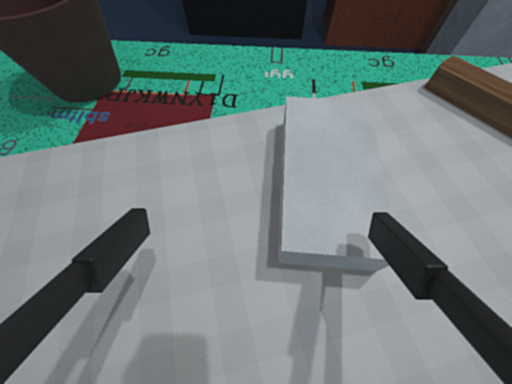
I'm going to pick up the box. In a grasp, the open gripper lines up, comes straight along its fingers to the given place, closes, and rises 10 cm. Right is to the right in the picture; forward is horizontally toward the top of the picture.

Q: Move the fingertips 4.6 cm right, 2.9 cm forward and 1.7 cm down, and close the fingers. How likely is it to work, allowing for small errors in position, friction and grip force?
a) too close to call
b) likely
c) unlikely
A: b

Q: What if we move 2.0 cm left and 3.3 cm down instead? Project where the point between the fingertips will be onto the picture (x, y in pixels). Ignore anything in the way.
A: [223, 244]

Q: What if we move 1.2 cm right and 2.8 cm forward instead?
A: [282, 172]

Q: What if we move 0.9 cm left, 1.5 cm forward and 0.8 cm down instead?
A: [240, 201]

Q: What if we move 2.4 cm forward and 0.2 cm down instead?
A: [258, 180]
